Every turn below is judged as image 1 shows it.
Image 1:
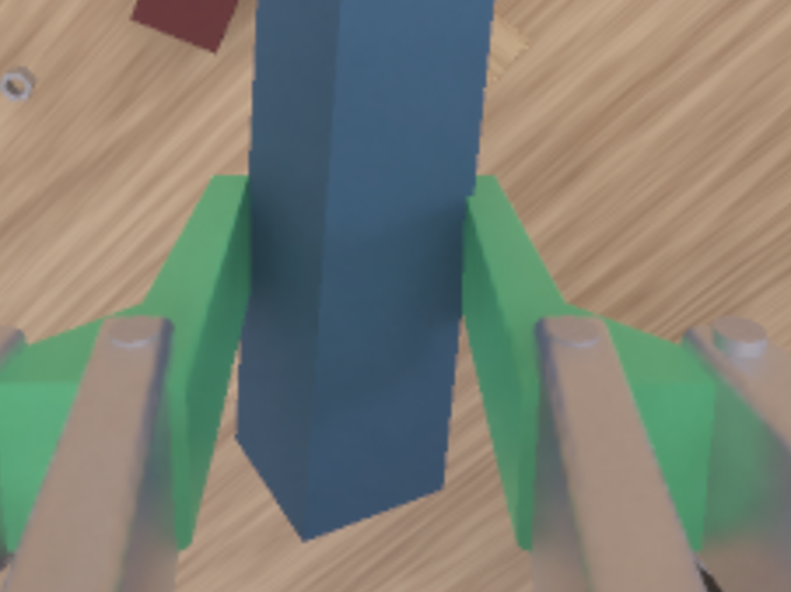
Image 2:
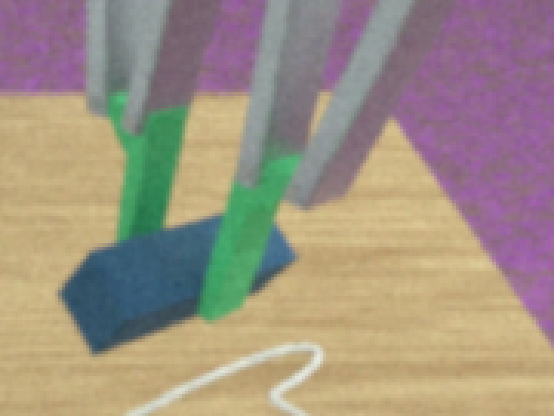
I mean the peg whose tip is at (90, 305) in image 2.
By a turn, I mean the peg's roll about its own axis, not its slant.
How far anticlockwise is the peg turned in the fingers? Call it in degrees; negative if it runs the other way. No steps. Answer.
30
